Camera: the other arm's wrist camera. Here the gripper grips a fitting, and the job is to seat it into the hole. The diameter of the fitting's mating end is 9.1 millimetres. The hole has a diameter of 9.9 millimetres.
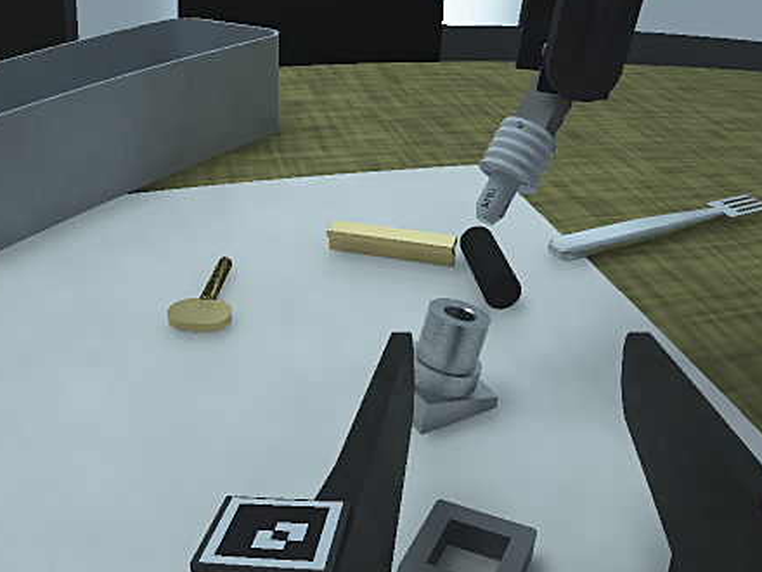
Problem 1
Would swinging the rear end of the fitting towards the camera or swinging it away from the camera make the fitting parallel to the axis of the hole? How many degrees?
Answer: 29.0° towards
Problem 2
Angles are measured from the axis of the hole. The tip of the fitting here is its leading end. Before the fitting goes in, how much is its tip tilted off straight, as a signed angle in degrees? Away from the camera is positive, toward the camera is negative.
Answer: -29.0°
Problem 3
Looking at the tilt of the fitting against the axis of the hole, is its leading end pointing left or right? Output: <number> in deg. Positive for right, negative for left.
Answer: -10.1
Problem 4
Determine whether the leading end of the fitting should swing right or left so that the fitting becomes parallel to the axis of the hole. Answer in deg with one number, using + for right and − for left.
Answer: +10.1
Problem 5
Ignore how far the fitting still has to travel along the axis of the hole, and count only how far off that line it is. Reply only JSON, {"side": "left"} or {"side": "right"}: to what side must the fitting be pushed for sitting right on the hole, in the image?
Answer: {"side": "right"}
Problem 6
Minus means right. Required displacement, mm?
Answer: -1.4 mm
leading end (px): [483, 221]
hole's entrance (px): [460, 312]
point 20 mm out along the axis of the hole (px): [478, 253]
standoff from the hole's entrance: 30.3 mm
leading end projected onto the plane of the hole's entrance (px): [455, 312]
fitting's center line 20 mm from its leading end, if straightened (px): [503, 157]
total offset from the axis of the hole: 1.6 mm
